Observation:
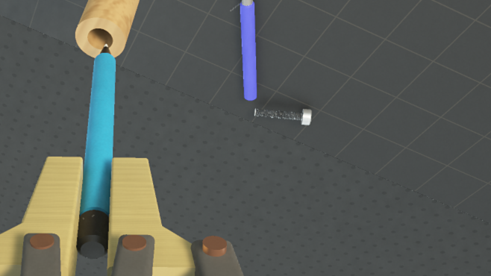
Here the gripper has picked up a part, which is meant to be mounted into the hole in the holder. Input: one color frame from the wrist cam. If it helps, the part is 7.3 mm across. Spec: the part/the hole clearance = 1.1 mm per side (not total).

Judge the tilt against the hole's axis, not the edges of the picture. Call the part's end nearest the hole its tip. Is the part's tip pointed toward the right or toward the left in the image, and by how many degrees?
Toward the left, 7°

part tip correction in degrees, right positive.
7

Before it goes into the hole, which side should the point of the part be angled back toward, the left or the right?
It should be angled back toward the right.

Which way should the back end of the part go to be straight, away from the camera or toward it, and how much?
Away from the camera, 15 degrees.

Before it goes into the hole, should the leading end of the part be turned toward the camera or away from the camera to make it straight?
toward

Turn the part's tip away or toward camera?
toward

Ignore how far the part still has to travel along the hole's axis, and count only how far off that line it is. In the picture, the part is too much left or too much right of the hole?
Too much right

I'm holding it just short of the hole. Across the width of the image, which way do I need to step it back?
To the left.

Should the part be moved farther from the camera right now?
Yes

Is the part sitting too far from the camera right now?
No
